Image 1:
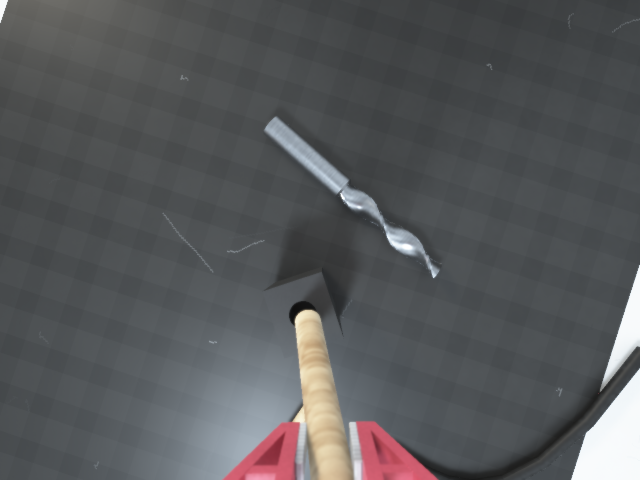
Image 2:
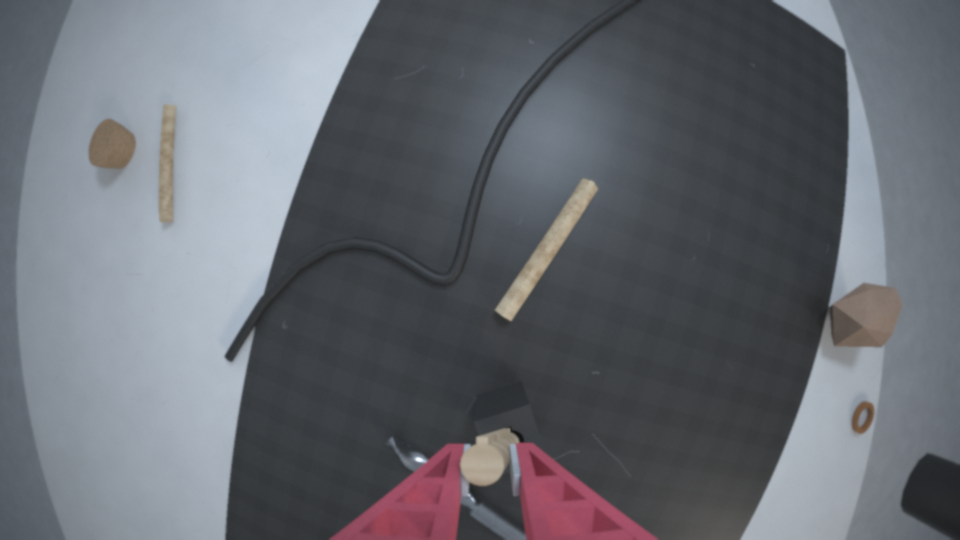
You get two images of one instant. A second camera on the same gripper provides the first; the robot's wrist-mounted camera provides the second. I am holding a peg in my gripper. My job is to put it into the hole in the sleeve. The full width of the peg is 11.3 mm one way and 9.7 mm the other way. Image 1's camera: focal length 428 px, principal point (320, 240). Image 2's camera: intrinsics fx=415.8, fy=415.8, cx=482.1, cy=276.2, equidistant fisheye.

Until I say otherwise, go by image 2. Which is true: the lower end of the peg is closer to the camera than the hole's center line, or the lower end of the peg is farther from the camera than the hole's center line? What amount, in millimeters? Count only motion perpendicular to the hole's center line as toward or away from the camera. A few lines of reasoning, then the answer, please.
Tip at (507, 443), hole at (511, 441)
Gap along the axis ≈ 5.4 mm
Pushed straight in, it lands at (506, 438)
Its miss has a component of 3.7 px closer to the camera
Scale that way ≈ 2.13 px/mm
Offset = 3.7 / 2.13 = 1.7 mm
So: 1.7 mm closer
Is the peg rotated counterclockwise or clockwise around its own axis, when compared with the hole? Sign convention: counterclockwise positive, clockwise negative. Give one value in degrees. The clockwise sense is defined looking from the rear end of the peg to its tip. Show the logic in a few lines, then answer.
Across its tip, its midline runs from (507, 456) to (507, 430)
Matched to the hole, that would run from (511, 456) to (503, 430)
So it's rolled about 17° clockwise
So: -17
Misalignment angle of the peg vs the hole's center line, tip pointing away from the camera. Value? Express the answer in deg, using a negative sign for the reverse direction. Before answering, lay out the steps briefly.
Tip at (507, 443)
50 mm back along its center line: (495, 453)
If it were straight, that would be at (514, 503)
The difference has a component of 47.8 px closer to the camera
At about 2.89 px/mm, that's 47.8 / 2.89 = 16.5 mm
Its rear end leans asin(16.5 / 50) = 19° that way, so its tip points farther from the camera
So: 19
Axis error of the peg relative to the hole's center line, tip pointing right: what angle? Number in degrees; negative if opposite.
4
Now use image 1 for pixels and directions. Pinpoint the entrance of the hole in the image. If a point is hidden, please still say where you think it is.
(303, 315)
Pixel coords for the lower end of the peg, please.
(307, 321)
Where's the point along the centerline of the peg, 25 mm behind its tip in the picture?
(313, 358)
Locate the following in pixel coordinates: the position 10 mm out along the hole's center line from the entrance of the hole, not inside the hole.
(301, 319)
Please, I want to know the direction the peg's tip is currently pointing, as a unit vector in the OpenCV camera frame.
[-0.10, -0.31, 0.95]
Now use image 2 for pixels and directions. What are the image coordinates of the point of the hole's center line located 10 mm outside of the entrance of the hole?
(512, 450)
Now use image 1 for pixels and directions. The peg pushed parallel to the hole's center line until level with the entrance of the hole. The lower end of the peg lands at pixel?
(308, 318)
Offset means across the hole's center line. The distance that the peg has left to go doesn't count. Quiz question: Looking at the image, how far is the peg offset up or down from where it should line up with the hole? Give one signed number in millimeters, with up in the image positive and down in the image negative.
-1.5 mm
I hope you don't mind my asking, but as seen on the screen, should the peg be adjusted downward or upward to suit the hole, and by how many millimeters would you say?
Upward, 1.5 mm
